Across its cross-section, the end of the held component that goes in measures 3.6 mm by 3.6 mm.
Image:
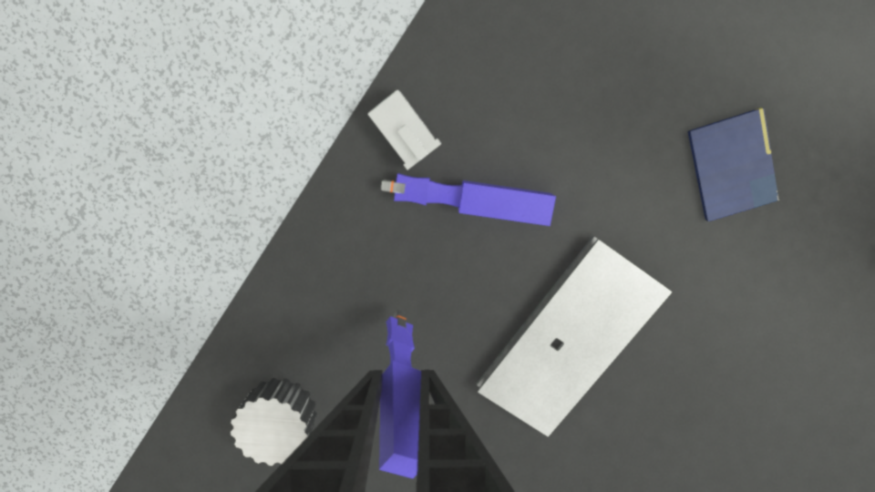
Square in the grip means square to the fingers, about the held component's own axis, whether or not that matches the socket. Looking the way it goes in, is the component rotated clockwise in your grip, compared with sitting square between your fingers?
Yes
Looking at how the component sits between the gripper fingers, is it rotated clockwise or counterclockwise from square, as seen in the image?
Clockwise
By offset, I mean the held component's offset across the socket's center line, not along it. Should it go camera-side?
No.
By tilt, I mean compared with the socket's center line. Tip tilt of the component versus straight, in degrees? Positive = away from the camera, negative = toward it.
-21°
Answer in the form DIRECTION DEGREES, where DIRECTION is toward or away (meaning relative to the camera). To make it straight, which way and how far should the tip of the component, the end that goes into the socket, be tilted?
away 21
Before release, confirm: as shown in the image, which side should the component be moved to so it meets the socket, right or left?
Right
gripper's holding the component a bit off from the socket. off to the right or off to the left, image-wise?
to the left
